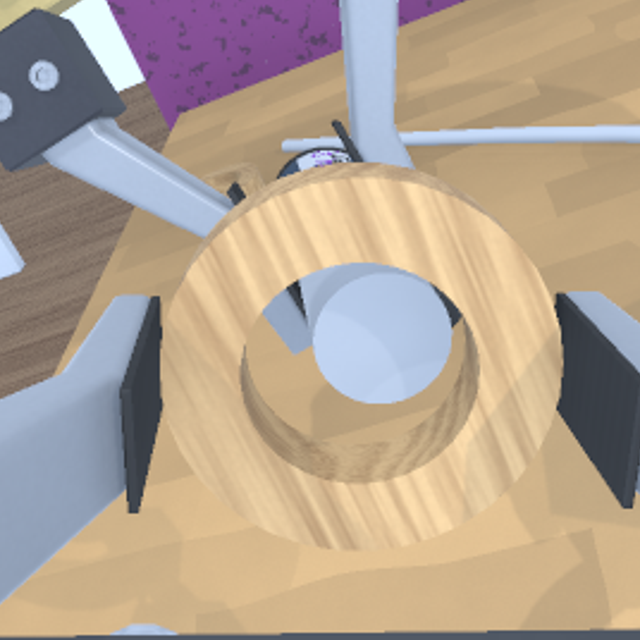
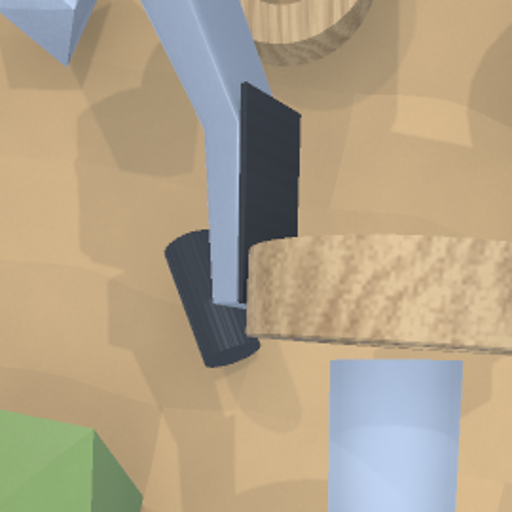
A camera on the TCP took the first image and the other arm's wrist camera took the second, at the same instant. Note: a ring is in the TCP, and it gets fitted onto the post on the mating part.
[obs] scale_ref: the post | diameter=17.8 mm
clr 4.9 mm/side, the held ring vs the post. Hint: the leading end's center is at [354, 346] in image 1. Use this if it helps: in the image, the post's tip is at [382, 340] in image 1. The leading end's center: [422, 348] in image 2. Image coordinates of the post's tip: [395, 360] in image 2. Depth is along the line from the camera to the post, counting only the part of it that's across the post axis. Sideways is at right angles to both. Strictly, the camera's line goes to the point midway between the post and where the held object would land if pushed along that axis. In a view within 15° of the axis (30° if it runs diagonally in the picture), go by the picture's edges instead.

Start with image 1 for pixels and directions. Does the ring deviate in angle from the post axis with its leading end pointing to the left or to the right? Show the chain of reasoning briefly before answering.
Leading end at [354, 346]
10 mm back along its center line: [359, 376]
If it were straight, that would be at [364, 376]
The difference has a component of 5.3 px to the left
At about 8.63 px/mm, that's 5.3 / 8.63 = 0.6 mm
Its tail end leans asin(0.6 / 10) = 3° that way, so its leading end points to the right
=> right
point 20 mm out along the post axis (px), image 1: [409, 403]
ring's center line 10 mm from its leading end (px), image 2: [430, 267]
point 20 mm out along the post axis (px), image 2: [400, 200]
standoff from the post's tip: 1.6 mm
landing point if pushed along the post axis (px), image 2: [422, 360]
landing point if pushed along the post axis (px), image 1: [353, 341]
